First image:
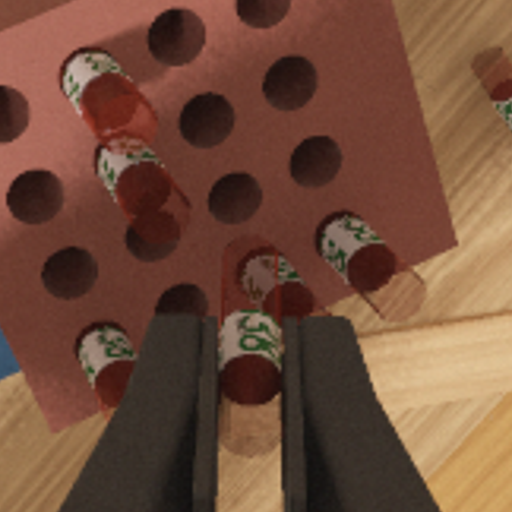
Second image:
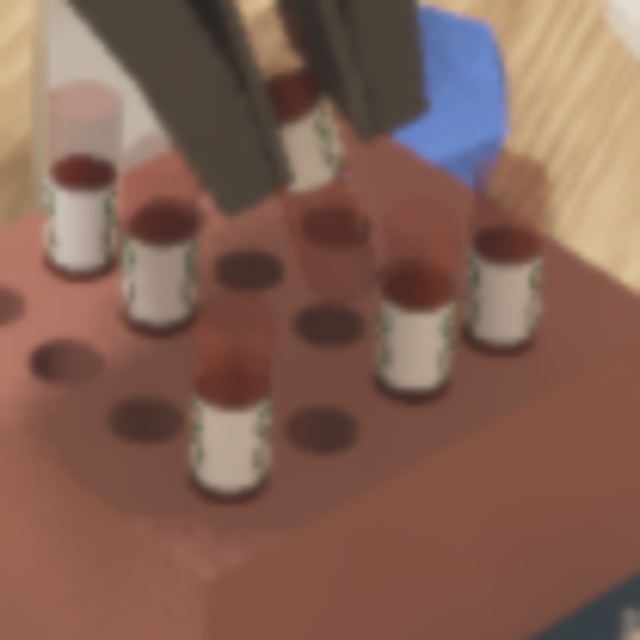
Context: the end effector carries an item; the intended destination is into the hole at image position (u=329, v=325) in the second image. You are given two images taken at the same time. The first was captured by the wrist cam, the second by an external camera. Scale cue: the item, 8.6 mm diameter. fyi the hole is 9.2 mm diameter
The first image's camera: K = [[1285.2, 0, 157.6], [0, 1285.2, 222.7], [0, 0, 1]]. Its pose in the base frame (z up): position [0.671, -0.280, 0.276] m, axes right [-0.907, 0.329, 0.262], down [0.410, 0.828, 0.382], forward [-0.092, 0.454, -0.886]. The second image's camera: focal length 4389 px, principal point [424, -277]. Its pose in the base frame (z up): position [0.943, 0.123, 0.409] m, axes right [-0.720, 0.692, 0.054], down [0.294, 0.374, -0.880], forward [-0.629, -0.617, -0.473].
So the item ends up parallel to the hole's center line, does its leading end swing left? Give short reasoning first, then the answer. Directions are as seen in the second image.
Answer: Leading end at [344, 281]
30 mm back along its center line: [290, 111]
If it were straight, that would be at [356, 68]
The difference has a component of 63.9 px left
At about 8.72 px/mm, that's 63.9 / 8.72 = 7.3 mm
Its tail end leans asin(7.3 / 30) = 14° that way, so its leading end points right
Answer: Yes
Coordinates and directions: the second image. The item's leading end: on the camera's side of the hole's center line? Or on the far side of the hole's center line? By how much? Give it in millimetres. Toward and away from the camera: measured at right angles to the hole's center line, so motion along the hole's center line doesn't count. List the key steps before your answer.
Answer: The second image: leading end at [344, 281], hole at [329, 325]
The first image: leading end at [250, 256], hole at [234, 198]
Let g be the gap along the axis, d the offset away from the second image's camera, and s the offset to the right in the second image
s ≈ 1.6 mm
In the second image it looks 5.3 mm out along the axis: 0.81 g + 0.59 d = 5.3
In the first image it looks -4.0 mm across the axis (right is positive): 0.89 d + 0.45 s = -4.0
Solving: g = 10.4 mm, d = -5.3 mm
Answer: Camera's side, 5.3 mm
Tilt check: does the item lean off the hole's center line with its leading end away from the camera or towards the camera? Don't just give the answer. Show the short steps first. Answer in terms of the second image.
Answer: If it were straight, the item would be seen about 55° from end-on
It's seen about 42° from end-on
Its tail end leans 55 - 42 = 13° towards the camera, so its leading end points away from the camera
Answer: Away
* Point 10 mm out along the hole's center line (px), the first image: [255, 222]
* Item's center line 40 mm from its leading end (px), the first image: [249, 417]
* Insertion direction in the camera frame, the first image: [-0.26, -0.38, 0.89]
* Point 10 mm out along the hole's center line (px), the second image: [332, 257]
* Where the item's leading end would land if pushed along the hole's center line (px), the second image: [340, 352]
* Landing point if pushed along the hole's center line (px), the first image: [229, 230]
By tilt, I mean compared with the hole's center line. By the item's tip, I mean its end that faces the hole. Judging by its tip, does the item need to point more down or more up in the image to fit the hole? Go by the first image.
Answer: down
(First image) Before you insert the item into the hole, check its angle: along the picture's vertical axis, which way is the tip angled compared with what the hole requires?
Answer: Up
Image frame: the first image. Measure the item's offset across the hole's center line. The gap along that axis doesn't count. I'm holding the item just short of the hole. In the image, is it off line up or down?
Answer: down
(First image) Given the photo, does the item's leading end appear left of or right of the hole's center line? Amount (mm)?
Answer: Left, 0.8 mm
